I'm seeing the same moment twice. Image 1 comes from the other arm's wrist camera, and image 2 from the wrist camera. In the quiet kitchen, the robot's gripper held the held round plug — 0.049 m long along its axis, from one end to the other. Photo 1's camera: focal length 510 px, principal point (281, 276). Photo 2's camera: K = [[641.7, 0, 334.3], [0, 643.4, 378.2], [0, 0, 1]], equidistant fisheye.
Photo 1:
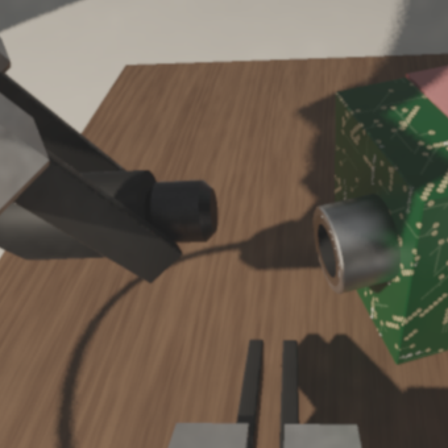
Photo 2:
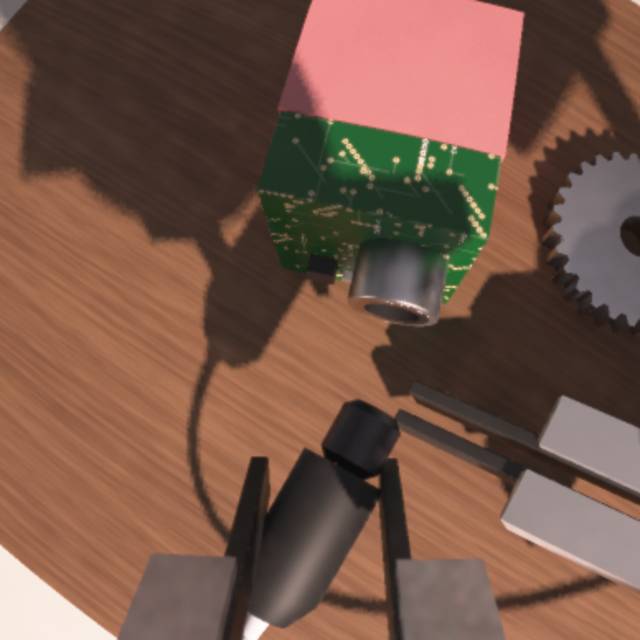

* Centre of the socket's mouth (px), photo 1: (326, 250)
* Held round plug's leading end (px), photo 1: (214, 210)
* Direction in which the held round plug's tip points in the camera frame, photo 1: [1.00, -0.03, -0.05]
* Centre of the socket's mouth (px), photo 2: (391, 312)
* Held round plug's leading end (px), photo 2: (377, 410)
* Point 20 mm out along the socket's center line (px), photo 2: (374, 391)
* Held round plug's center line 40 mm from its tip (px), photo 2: (282, 576)
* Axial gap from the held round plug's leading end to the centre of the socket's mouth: 26.2 mm
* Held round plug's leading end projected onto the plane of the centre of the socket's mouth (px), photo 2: (402, 290)
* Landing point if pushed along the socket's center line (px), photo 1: (327, 184)

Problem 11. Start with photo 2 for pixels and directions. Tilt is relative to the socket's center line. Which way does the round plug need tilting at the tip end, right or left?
Left

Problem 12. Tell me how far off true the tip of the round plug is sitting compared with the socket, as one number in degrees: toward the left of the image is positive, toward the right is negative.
-16.7°

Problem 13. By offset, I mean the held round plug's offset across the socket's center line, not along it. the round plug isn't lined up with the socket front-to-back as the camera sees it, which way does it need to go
back, away from the camera

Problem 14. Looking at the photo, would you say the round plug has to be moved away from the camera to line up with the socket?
Yes

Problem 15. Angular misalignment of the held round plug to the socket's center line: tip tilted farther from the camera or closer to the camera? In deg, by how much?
Farther, 0.9°
